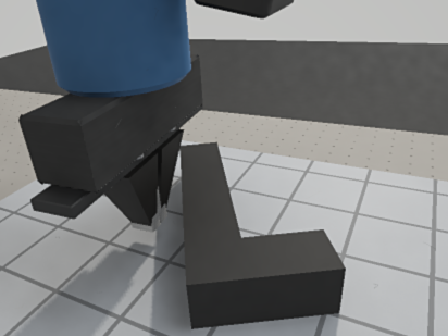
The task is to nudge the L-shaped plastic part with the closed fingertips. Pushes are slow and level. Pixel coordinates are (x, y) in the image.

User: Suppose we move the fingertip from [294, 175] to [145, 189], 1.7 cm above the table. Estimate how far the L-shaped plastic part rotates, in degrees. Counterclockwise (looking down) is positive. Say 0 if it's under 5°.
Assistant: 42
